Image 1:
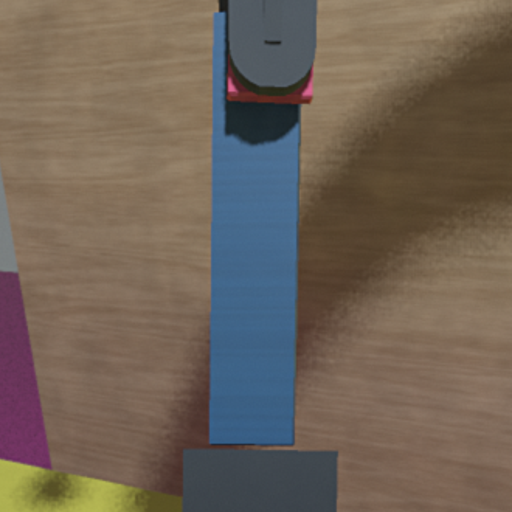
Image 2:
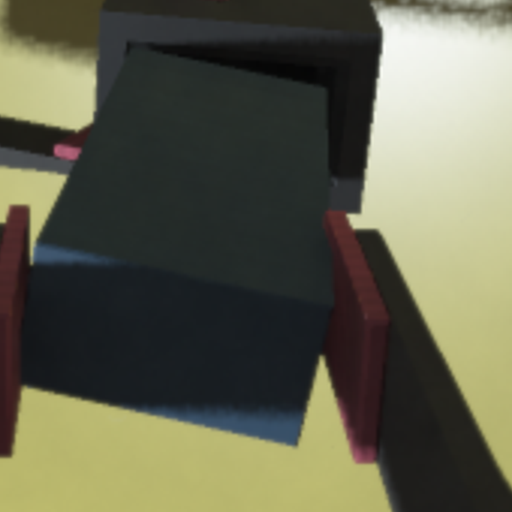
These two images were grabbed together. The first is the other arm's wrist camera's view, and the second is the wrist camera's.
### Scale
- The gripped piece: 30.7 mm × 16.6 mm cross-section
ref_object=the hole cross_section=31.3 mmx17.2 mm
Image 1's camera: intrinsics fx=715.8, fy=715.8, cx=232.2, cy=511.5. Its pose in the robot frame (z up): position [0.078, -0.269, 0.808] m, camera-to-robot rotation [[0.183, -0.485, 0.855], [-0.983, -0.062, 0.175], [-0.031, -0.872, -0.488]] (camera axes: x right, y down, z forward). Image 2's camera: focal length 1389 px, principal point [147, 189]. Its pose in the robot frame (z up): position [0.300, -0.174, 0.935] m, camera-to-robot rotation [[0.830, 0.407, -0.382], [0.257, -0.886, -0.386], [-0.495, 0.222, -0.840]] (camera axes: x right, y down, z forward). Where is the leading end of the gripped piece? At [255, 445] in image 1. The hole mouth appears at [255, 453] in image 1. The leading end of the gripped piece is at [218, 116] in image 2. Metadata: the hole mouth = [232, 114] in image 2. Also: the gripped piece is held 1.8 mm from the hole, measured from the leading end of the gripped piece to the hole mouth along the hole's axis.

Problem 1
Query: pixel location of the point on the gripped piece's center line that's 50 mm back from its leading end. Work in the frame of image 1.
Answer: [259, 210]
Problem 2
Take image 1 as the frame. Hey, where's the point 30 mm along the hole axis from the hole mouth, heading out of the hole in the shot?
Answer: [257, 318]
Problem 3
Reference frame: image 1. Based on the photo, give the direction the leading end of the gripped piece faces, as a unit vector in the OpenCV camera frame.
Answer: [-0.01, 1.00, 0.10]
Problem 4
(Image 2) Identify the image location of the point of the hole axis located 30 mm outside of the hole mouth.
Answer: [232, 178]
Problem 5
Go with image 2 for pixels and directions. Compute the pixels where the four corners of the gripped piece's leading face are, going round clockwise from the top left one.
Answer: [132, 46], [325, 87], [302, 185], [113, 145]
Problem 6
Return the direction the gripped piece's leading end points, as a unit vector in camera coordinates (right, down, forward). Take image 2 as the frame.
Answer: [0.11, -0.34, 0.93]
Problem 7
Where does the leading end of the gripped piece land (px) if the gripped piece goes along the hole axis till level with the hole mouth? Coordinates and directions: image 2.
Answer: [218, 113]
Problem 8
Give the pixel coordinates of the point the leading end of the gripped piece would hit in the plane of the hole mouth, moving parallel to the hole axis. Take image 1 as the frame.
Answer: [255, 453]
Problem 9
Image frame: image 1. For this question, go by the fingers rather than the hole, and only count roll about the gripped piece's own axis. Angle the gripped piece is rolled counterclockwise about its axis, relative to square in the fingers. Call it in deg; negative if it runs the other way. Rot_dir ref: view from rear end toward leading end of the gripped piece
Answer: -9.1
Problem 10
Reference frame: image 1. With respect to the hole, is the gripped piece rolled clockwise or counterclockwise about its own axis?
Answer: clockwise
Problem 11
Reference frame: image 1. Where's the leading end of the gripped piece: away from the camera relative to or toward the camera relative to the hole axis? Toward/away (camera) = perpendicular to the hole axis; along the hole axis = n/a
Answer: toward
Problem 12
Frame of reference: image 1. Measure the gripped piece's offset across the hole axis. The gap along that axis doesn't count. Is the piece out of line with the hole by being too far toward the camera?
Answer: Yes
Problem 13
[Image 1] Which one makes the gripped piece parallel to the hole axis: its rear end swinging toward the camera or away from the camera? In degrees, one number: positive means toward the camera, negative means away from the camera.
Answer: -2.8
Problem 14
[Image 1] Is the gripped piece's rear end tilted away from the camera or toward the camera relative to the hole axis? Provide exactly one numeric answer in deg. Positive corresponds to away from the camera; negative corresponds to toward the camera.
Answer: -2.8
